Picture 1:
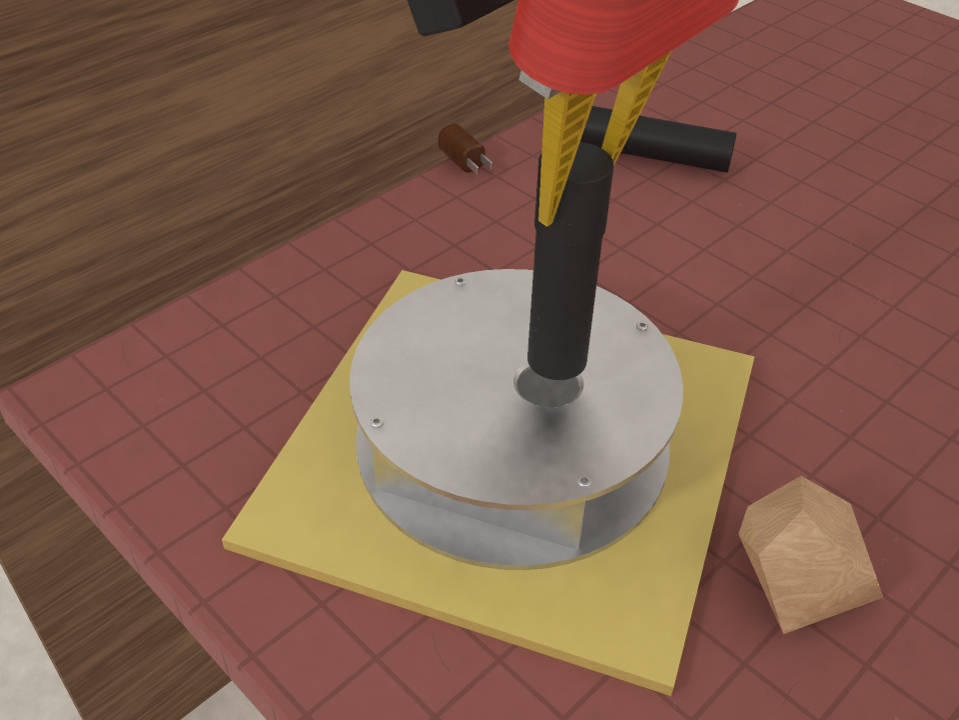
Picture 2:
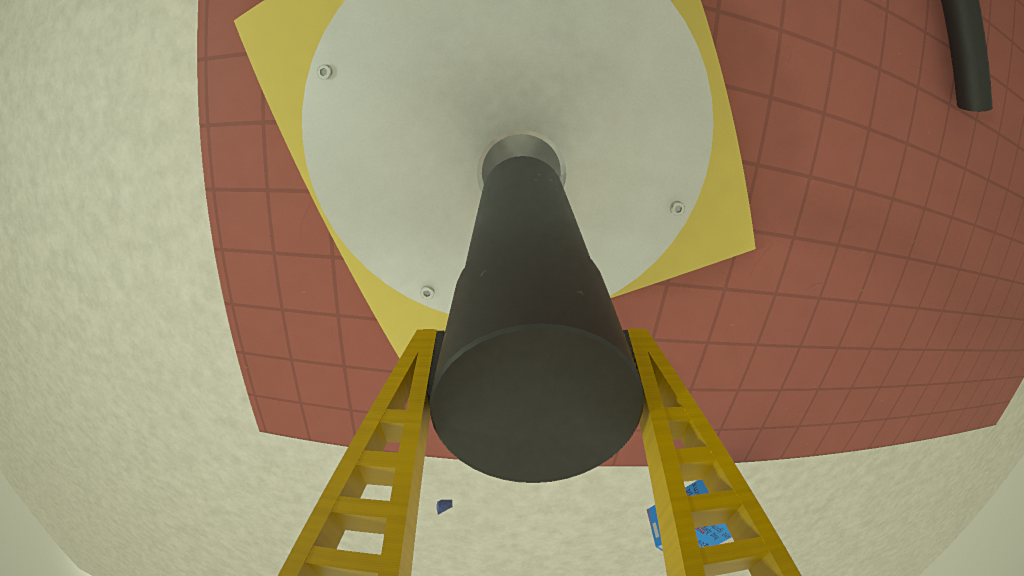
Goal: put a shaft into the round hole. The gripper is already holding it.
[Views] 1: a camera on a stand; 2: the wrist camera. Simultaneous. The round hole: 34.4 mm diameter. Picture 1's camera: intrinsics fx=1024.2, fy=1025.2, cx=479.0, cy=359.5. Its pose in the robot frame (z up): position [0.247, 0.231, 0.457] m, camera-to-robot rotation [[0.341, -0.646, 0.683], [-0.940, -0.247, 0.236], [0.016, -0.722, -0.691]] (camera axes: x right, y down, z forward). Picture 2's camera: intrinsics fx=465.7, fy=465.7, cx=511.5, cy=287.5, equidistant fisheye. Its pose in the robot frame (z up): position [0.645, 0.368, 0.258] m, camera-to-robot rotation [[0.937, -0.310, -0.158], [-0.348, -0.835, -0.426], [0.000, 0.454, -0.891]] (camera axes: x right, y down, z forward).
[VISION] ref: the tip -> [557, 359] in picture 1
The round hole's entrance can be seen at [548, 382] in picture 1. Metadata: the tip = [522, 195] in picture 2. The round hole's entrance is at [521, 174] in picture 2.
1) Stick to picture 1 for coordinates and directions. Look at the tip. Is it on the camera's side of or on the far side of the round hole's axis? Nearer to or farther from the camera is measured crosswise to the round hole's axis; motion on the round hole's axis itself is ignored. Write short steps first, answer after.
Picture 1: tip at [557, 359], round hole at [548, 382]
Picture 2: tip at [522, 195], round hole at [521, 174]
Let g be the gap along the axis, d the offset away from picture 1's camera, and s the offset to the right in picture 1
s ≈ 3.4 mm
In picture 1 it looks 12.5 mm out along the axis: 0.71 g + 0.7 d = 12.5
In picture 2 it looks -0.2 mm across the axis (right is positive): 0.88 d + 0.48 s = -0.2
Solving: g = 19.7 mm, d = -2.1 mm
So: camera's side

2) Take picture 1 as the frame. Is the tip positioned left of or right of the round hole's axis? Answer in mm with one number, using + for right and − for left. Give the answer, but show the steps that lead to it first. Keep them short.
Tip at [557, 359], round hole at [548, 382]
Gap along the axis ≈ 19.8 mm
Pushed straight in, it lands at [554, 385]
Its miss has a component of 6.4 px right
Scale that way ≈ 1.84 px/mm
Offset = 6.4 / 1.84 = 3.5 mm
So: 3.5

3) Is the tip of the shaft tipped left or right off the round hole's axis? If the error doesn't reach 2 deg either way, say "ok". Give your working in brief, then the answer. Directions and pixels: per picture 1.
Tip at [557, 359]
50 mm back along its center line: [564, 286]
If it were straight, that would be at [564, 286]
The difference has a component of 0.2 px right
At about 2.02 px/mm, that's 0.2 / 2.02 = 0.1 mm
Its tail end leans asin(0.1 / 50) = 0° that way
So: ok

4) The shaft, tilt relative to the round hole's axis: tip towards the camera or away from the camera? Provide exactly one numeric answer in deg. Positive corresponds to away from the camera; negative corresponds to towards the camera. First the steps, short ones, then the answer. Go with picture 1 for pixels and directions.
If it were straight, the shaft would be seen about 47° from end-on
It's seen about 46° from end-on
Its tail end leans 47 - 46 = 1° towards the camera, so its tip points away from the camera
So: 1
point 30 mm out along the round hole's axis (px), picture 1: [552, 341]
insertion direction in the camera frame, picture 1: [-0.02, 0.72, 0.69]
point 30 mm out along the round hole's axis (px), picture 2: [523, 192]
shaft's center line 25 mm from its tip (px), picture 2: [524, 215]
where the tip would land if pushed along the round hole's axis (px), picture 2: [521, 183]
